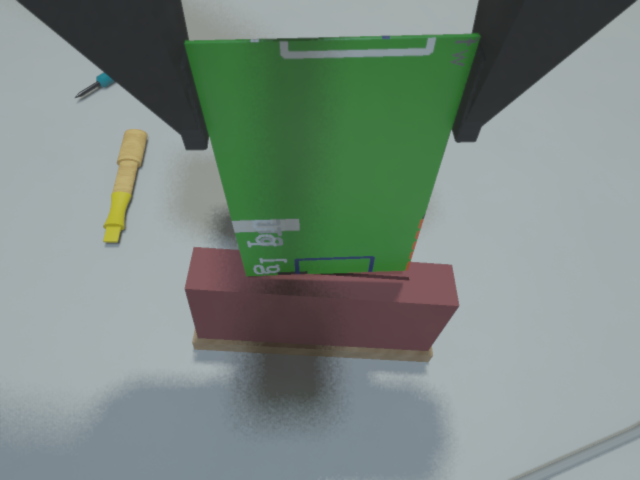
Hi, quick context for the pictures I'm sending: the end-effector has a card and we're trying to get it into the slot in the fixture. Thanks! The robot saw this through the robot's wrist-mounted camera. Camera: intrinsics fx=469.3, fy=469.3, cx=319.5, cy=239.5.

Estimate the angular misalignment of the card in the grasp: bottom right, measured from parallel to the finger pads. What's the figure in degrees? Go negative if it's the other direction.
0.0

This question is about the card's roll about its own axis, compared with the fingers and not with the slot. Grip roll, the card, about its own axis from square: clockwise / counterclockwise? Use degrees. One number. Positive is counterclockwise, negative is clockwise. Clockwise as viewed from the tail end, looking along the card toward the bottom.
0.0

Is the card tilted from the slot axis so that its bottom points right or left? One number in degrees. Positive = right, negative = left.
4.9

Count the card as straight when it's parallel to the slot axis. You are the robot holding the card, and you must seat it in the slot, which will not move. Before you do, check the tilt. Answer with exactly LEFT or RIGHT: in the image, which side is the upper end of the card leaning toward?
LEFT

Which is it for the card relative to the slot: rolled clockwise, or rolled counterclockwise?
counterclockwise

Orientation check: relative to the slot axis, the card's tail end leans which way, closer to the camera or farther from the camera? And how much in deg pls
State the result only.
closer, 3.6°

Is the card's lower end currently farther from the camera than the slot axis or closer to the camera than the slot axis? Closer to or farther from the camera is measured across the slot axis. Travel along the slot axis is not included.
closer

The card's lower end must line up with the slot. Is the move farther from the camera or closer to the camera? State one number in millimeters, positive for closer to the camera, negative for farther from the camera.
-3

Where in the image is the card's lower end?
[327, 272]

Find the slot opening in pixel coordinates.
[331, 273]

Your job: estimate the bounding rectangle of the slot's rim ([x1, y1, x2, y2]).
[254, 266, 407, 280]

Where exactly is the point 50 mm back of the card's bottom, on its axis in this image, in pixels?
[329, 171]

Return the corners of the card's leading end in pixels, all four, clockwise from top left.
[250, 274], [403, 268], [403, 271], [250, 276]

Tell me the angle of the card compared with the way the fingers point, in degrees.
0.0°

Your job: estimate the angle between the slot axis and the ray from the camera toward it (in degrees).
33.0°

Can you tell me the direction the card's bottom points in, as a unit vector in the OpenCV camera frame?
[0.00, 0.56, 0.83]

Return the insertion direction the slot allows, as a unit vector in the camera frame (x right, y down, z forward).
[-0.09, 0.59, 0.80]

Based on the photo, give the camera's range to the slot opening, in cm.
16.3 cm

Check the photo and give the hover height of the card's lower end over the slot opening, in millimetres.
4 mm

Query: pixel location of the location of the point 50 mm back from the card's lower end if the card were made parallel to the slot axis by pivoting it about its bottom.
[348, 165]

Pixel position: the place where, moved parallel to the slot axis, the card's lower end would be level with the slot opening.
[326, 279]
